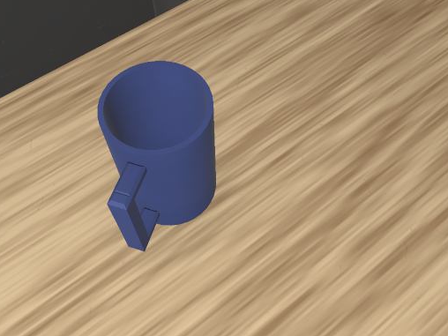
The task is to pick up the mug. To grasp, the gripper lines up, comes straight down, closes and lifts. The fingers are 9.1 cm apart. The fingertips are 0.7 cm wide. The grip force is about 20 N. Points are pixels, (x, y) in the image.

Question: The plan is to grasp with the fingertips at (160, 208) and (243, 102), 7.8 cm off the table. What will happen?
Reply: It slips out as the fingers close.
